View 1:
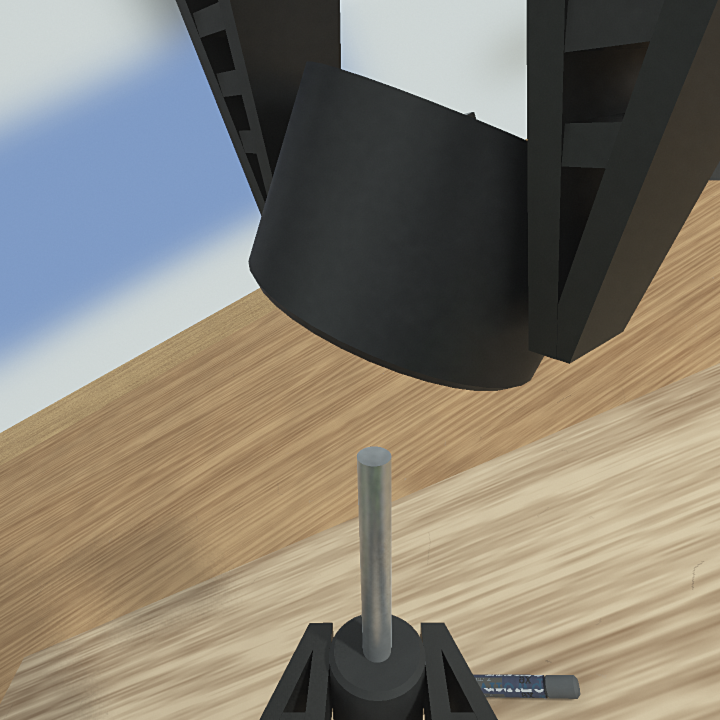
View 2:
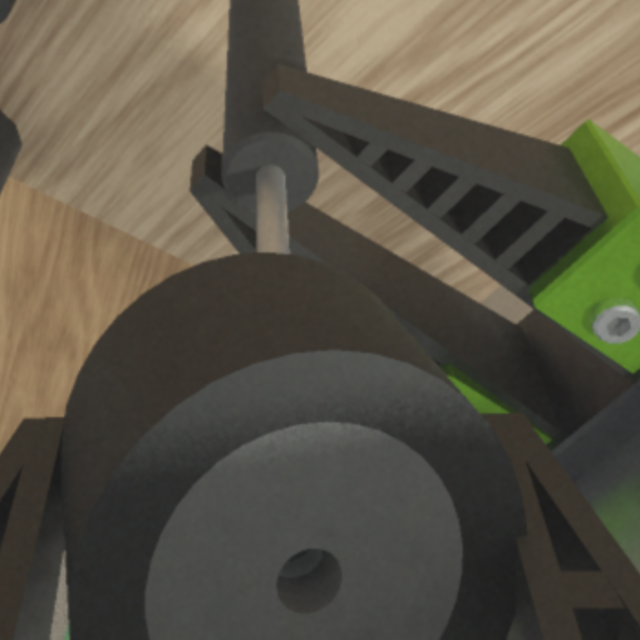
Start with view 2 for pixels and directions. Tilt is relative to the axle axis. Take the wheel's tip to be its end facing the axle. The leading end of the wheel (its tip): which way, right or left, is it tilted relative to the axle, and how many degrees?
Left, 13°
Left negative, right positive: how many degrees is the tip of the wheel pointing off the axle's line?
-13°
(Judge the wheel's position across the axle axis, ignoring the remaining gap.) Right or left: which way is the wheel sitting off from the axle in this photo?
left
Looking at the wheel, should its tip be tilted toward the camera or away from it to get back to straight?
toward
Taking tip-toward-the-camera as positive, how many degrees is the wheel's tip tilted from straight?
-18 degrees
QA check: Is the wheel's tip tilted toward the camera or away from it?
The tip is tilted 18° away from the camera.
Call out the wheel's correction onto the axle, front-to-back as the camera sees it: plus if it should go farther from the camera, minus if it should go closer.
+4 mm
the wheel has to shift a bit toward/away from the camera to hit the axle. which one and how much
away, 4 mm
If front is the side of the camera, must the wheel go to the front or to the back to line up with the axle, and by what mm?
To the back, 4 mm.
